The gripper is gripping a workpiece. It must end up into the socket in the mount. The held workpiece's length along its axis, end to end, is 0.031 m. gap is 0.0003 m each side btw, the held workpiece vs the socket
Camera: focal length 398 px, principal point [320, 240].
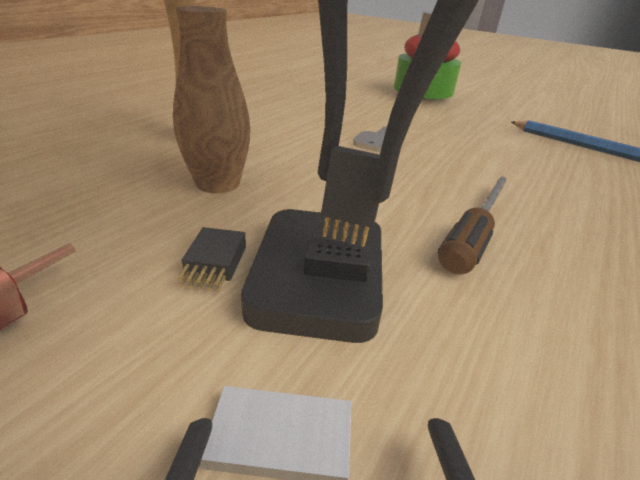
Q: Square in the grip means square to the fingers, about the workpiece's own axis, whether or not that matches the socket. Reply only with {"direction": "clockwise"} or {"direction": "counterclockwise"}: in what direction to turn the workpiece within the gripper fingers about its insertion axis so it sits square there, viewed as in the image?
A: {"direction": "clockwise"}
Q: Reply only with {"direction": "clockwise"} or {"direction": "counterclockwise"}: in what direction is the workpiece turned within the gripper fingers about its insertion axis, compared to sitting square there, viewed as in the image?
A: {"direction": "counterclockwise"}
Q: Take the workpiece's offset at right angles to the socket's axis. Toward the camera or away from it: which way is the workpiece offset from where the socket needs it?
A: Away
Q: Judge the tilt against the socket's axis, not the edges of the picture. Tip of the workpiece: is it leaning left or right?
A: Left.
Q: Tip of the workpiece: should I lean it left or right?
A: Right.
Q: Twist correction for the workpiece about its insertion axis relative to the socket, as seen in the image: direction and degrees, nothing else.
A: counterclockwise 9°
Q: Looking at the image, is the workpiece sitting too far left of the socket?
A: No
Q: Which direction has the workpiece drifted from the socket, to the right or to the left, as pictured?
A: It has drifted to the right.
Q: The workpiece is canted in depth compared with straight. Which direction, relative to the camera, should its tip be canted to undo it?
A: Away from the camera
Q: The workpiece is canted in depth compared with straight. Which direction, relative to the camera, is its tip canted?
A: Toward the camera
